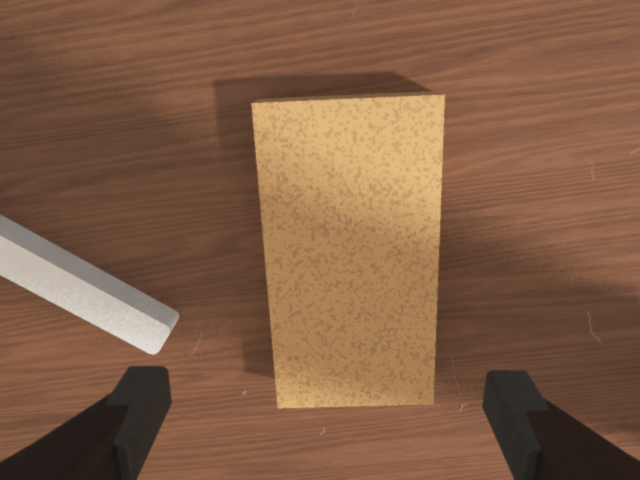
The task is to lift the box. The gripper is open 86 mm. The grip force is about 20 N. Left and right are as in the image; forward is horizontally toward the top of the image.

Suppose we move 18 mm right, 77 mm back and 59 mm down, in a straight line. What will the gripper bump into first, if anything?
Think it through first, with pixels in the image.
Path of the gripper's tip: (326, 387) to (368, 456)
Height above the table: 113 mm to 54 mm
Nothing is in the way.
Answer: Nothing

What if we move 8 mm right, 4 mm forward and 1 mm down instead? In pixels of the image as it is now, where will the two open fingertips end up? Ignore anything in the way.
(197, 369) and (512, 373)

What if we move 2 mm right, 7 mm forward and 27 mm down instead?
(198, 317) and (466, 320)

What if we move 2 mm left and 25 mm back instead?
(173, 458) and (468, 462)

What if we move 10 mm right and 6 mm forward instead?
(206, 367) and (524, 371)
